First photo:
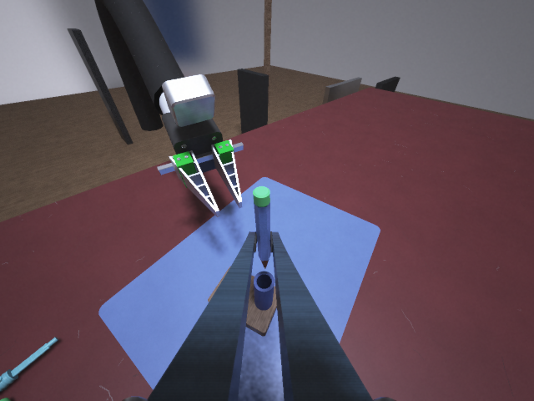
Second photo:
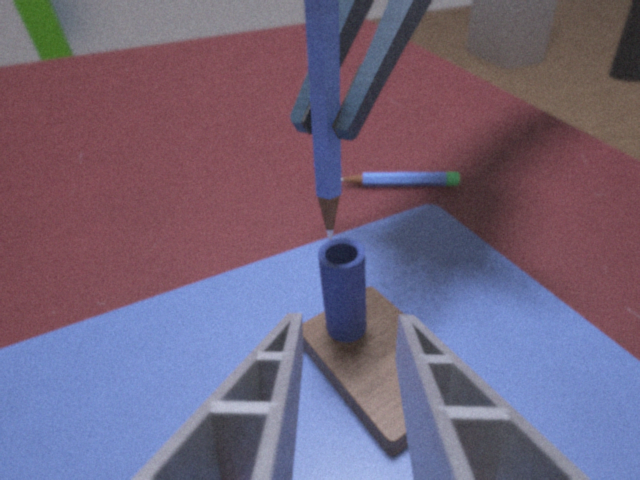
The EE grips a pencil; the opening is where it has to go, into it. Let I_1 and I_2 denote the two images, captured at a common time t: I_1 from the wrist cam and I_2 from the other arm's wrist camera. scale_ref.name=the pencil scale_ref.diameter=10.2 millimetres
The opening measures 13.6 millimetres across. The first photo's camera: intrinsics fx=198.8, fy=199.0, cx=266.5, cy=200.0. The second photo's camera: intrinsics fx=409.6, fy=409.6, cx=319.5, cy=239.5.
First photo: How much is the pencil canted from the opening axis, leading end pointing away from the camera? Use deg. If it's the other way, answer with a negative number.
+0.6

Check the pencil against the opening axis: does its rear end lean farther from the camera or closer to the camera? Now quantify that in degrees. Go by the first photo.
Closer, 0.6°

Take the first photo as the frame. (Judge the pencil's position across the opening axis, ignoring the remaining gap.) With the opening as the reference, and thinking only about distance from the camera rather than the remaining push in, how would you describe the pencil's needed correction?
Closer to the camera

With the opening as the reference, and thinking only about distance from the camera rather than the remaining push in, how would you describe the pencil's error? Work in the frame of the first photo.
Further from the camera than the target

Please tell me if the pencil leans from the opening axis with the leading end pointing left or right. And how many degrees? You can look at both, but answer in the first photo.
Right, 2.3°

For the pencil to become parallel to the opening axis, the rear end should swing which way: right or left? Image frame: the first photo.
Right

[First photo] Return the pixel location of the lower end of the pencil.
[265, 268]

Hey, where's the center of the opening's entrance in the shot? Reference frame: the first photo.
[264, 281]

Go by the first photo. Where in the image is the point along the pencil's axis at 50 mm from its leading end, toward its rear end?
[263, 235]

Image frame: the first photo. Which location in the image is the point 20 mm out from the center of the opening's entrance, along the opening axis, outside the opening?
[264, 270]

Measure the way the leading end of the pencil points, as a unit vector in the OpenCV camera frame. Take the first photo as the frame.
[0.02, 0.73, 0.69]

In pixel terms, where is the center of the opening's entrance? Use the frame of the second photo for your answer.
[341, 252]

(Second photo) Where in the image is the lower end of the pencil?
[330, 239]

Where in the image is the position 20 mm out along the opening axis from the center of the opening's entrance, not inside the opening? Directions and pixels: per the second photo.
[338, 212]

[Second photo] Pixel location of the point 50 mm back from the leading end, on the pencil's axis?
[325, 113]

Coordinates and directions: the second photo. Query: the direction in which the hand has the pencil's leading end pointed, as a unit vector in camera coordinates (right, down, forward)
[0.05, 0.78, 0.63]

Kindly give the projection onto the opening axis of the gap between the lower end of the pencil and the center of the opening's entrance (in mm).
11.2 mm

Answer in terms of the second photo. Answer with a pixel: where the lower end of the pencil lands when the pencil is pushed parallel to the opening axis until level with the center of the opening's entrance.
[332, 261]

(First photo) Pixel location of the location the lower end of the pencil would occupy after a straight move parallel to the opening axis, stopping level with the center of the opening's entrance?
[265, 274]
